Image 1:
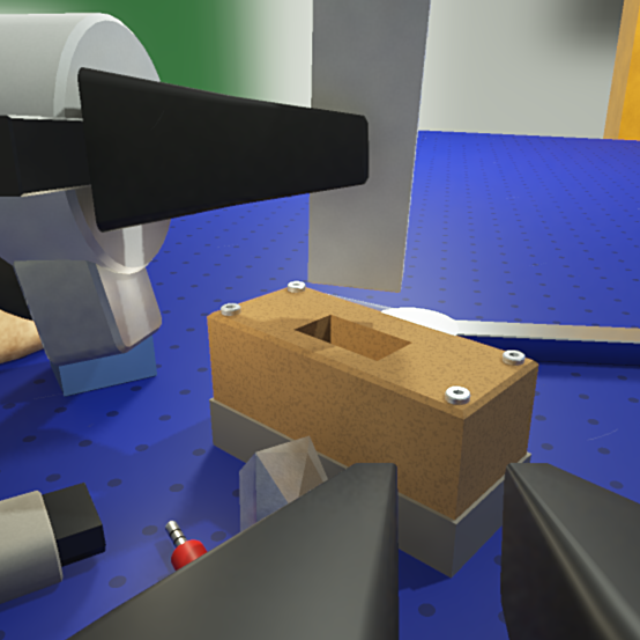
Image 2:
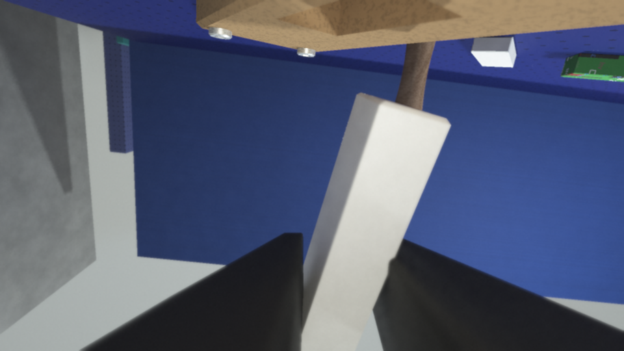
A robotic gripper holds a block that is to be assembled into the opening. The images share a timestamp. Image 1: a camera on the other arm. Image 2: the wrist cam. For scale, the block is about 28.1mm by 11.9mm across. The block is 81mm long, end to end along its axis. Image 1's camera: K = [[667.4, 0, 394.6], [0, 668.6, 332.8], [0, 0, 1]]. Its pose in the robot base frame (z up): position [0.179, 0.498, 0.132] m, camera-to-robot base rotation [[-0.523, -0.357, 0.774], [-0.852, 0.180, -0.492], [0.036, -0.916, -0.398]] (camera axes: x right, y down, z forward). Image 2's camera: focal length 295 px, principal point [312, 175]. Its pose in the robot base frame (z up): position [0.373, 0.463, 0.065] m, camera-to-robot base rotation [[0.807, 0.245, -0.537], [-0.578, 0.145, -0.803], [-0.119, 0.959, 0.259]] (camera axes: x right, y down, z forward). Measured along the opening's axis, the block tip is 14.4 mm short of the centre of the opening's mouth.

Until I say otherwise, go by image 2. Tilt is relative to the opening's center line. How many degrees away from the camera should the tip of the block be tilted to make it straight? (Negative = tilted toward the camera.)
2°
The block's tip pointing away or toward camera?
toward
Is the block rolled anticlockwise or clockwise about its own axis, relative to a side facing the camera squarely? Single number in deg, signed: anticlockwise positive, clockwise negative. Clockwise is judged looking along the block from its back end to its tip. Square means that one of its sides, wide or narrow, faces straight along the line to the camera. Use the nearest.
-15
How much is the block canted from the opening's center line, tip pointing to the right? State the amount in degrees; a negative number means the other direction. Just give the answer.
9
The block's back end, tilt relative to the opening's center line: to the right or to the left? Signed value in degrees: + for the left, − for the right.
9
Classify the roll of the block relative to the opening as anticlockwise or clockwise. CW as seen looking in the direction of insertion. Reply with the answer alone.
Anticlockwise
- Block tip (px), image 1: [356, 280]
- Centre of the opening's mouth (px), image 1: [352, 336]
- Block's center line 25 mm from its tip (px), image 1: [361, 203]
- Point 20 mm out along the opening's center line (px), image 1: [353, 273]
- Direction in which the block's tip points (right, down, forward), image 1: [-0.09, 0.84, 0.53]
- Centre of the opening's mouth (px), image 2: [355, 18]
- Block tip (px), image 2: [394, 102]
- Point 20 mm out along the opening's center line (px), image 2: [340, 124]
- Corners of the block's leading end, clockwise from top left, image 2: [360, 92], [401, 104], [446, 118], [385, 100]
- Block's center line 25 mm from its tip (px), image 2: [356, 211]
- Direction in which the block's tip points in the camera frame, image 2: [0.27, -0.91, -0.31]
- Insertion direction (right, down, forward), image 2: [0.12, -0.96, -0.26]
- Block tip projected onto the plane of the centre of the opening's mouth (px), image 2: [409, 25]
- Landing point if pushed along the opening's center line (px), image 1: [355, 323]
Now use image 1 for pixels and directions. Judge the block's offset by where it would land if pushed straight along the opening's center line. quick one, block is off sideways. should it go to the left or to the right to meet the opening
to the left
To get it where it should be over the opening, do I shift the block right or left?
left
